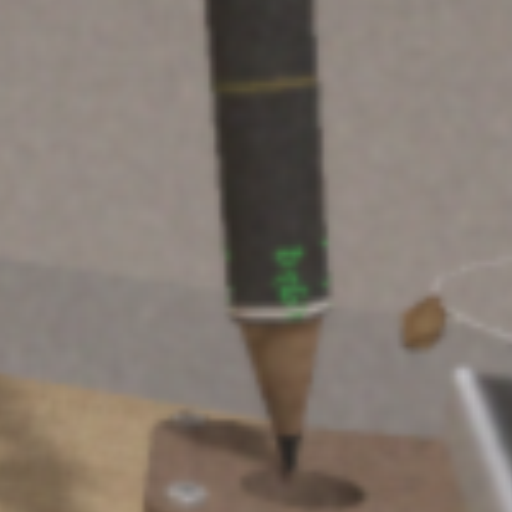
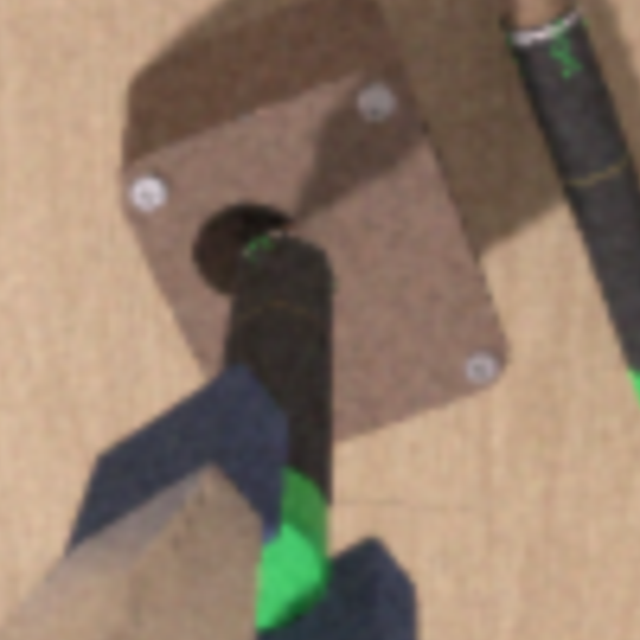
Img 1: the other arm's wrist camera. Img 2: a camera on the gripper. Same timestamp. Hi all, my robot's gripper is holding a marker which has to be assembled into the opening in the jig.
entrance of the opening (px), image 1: (302, 488)
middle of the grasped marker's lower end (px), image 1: (290, 469)
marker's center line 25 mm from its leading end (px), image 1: (278, 298)
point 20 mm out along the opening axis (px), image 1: (319, 347)
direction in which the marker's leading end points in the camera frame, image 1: [0.10, 0.95, 0.31]
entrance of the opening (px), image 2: (248, 252)
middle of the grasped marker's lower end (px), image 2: (290, 229)
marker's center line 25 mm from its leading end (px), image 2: (285, 282)
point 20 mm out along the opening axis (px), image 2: (252, 313)
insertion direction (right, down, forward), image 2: [0.03, -0.42, 0.90]
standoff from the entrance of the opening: 0.3 mm
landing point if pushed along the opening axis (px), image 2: (289, 228)
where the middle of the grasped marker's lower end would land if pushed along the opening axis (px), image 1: (290, 470)
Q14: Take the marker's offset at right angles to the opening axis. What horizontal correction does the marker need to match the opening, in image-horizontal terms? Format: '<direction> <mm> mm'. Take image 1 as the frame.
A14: right 2.1 mm
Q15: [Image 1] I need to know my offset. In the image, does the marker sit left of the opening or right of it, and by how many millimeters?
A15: Left of it, 2.1 mm
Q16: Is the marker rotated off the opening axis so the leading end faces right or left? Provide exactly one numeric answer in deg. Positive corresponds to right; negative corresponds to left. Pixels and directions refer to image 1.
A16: +9.8
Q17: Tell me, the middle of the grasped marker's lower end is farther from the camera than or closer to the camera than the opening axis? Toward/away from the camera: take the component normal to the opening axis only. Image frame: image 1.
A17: farther
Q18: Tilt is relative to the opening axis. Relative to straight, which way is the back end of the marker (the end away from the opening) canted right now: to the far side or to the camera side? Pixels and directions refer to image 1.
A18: Camera side
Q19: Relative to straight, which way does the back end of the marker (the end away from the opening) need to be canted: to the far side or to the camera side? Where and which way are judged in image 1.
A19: Far side
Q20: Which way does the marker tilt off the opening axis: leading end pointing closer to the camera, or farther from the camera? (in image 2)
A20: farther
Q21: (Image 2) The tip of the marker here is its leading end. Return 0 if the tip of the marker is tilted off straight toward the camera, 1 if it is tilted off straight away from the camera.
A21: 1
